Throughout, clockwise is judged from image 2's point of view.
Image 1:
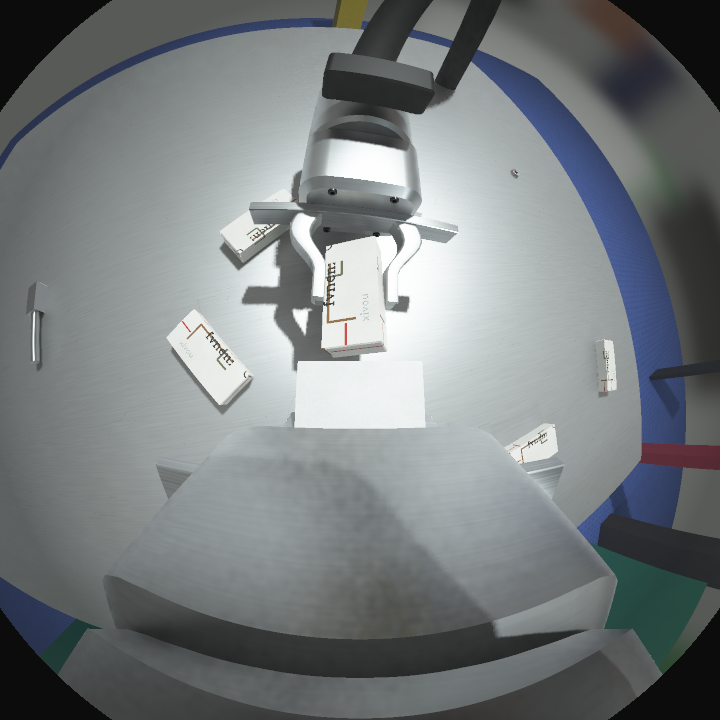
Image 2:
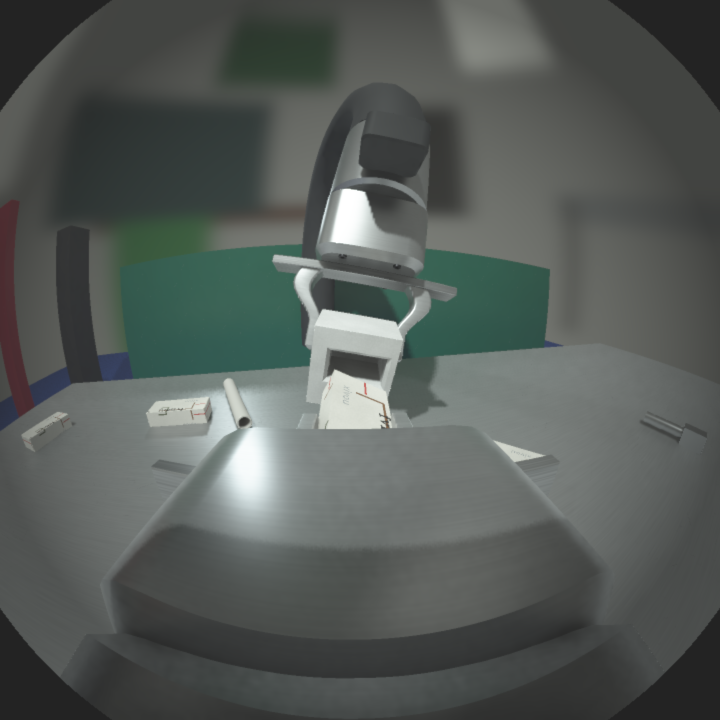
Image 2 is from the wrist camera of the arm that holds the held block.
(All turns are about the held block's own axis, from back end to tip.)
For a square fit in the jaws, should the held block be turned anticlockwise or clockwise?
anticlockwise

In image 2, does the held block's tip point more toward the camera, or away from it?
away

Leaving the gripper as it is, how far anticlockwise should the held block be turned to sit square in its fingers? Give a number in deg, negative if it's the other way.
27
